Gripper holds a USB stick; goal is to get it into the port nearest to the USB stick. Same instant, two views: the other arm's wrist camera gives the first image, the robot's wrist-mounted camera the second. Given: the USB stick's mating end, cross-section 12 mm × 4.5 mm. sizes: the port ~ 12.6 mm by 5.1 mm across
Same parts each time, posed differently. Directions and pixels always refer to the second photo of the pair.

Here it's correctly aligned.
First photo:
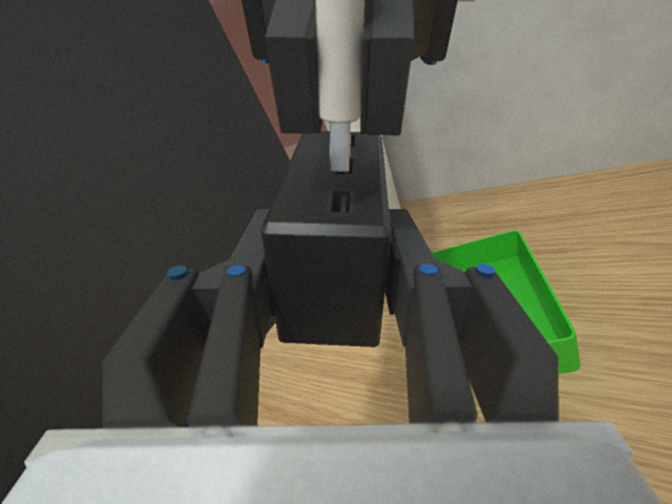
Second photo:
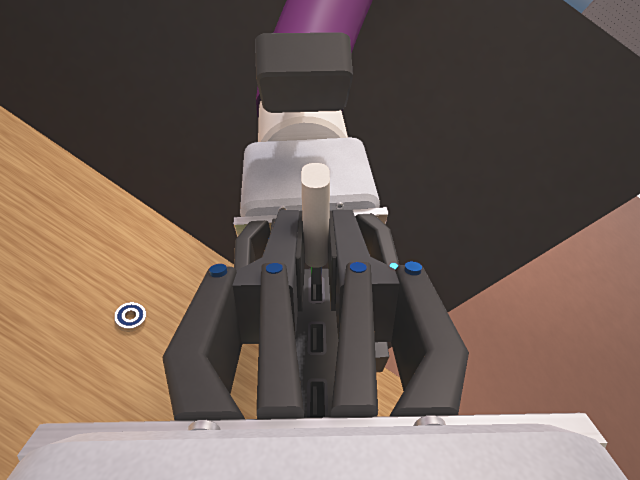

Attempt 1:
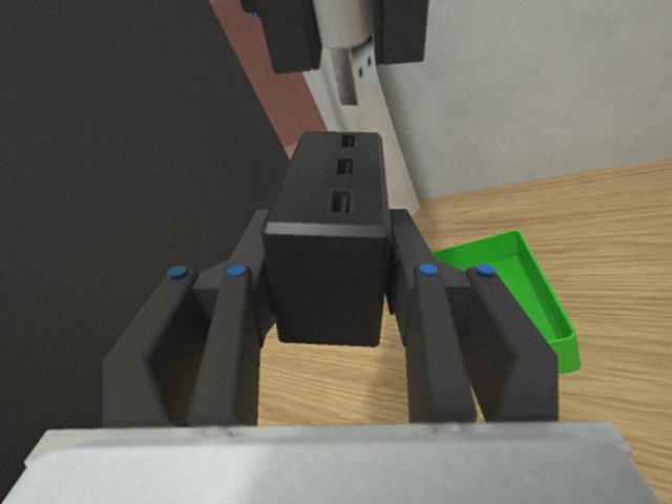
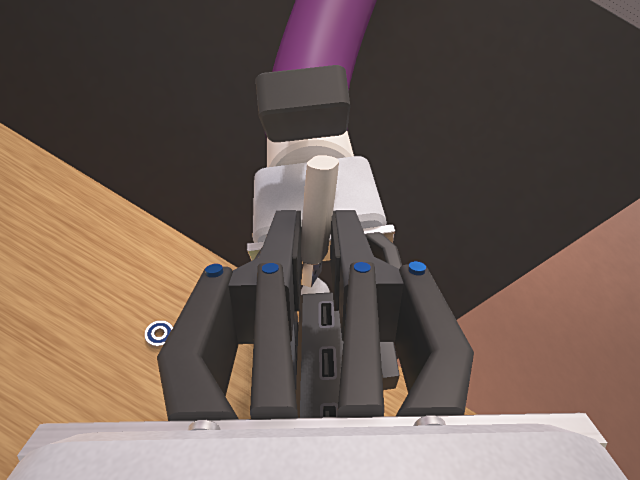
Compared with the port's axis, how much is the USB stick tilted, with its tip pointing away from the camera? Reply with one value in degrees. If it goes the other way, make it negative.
-12
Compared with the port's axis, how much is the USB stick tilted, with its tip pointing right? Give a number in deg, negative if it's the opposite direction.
-11
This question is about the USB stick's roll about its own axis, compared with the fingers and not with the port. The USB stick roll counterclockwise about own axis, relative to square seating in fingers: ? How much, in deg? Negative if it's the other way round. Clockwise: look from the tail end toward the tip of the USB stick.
-21
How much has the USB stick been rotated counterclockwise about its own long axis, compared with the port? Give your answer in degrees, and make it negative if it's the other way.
-21
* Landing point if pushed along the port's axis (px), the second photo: (317, 314)
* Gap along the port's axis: 0.0285 m

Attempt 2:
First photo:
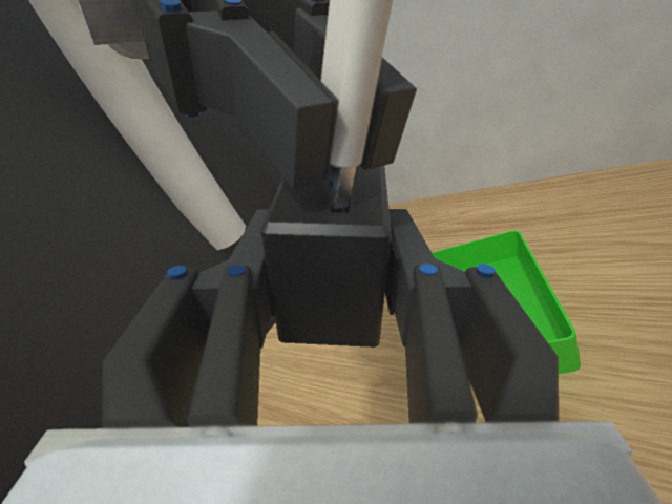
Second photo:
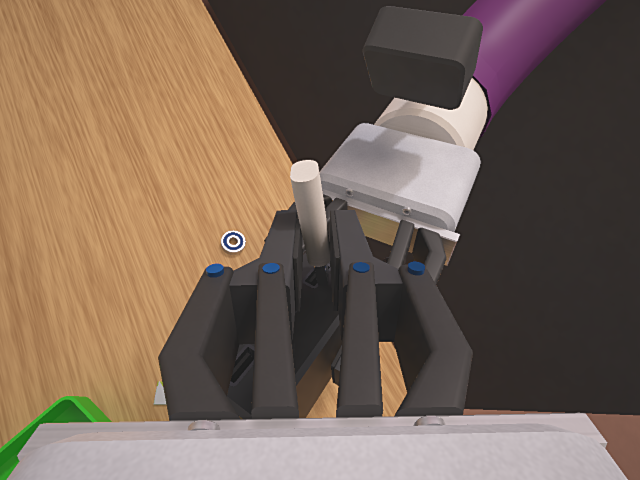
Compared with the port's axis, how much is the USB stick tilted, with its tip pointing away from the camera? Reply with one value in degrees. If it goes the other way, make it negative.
-5
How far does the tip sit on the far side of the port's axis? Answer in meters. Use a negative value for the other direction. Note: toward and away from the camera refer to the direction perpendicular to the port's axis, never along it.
-0.0015
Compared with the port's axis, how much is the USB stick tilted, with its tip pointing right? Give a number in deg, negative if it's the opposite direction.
7
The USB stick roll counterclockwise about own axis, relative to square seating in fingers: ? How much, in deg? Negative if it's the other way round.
0
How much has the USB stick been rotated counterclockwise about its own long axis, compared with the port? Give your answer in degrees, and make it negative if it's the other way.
34
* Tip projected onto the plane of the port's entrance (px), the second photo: (323, 276)
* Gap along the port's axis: 0.0012 m

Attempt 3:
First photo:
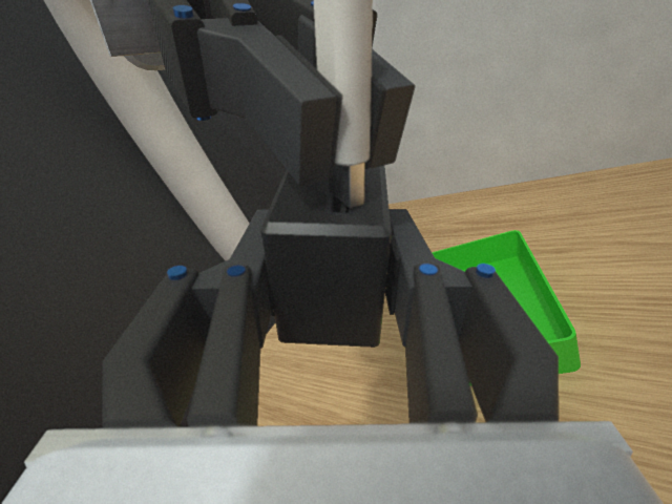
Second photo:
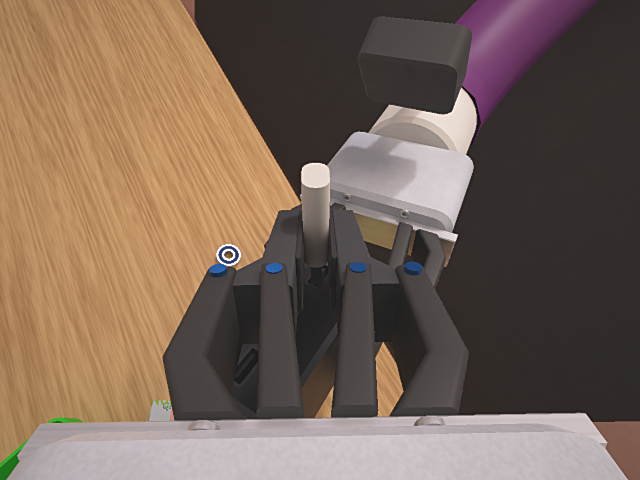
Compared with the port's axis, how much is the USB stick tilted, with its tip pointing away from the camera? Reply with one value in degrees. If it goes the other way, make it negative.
2
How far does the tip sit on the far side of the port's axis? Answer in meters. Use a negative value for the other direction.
0.0002
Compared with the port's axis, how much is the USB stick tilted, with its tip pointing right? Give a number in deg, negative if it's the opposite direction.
0
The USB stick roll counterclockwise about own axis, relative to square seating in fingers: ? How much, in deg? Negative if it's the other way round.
0
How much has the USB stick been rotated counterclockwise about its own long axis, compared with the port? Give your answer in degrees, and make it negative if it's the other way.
33
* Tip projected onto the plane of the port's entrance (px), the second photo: (316, 274)
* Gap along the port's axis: 0.0008 m
